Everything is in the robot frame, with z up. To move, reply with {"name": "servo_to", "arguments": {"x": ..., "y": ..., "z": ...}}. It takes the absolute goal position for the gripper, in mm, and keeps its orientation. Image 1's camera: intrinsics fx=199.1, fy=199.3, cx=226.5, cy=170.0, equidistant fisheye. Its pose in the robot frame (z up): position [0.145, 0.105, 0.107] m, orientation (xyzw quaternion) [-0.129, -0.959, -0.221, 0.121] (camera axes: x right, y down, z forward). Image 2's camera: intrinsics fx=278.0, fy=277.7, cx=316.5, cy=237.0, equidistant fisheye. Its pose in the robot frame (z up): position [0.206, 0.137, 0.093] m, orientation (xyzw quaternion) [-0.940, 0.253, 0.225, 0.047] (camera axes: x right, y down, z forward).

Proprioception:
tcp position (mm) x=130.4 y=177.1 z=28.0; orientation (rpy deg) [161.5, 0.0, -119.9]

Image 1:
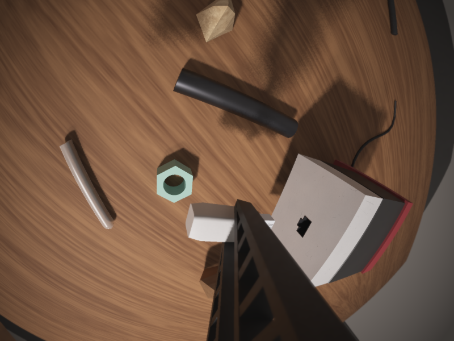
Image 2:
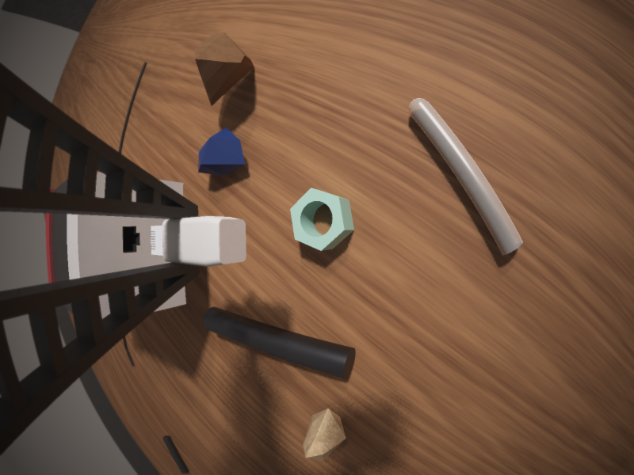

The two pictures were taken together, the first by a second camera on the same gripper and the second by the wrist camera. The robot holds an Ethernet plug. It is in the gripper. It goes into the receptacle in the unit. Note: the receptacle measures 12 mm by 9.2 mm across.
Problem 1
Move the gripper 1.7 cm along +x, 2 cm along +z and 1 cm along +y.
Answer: {"name": "servo_to", "arguments": {"x": 147.4, "y": 187.1, "z": 48.0}}

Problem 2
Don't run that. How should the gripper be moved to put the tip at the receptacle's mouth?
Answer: {"name": "servo_to", "arguments": {"x": 105.3, "y": 191.7, "z": 28.0}}
